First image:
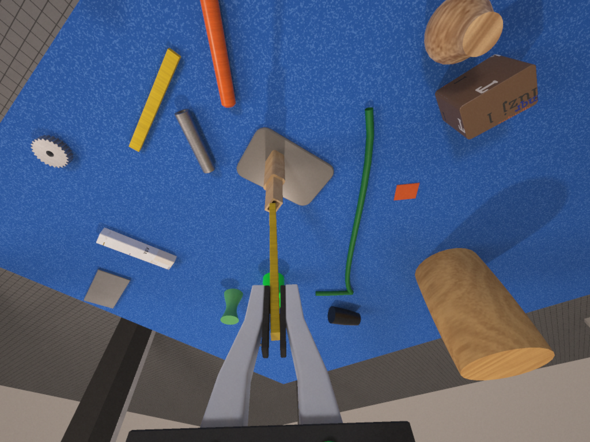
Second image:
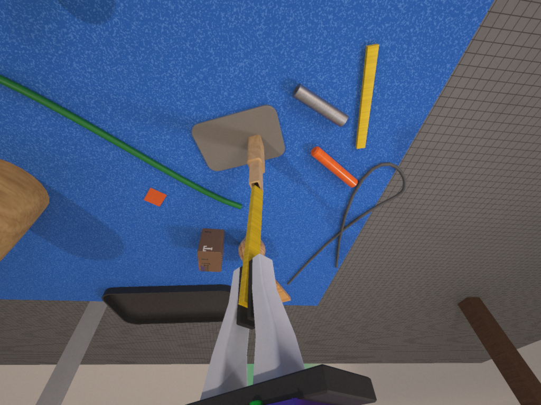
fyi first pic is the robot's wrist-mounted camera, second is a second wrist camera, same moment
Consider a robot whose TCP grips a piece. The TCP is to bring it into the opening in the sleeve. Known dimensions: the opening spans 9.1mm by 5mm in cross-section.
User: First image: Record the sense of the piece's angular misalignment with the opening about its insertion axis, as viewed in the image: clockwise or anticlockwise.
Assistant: anticlockwise
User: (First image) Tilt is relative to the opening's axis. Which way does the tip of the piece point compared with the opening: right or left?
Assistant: Left
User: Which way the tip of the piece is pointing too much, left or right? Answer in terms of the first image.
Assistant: It points too much to the left.
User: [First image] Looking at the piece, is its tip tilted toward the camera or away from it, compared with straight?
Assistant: toward
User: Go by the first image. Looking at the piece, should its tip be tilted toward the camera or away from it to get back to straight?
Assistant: away
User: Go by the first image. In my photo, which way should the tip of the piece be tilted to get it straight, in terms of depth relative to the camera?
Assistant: Away from the camera
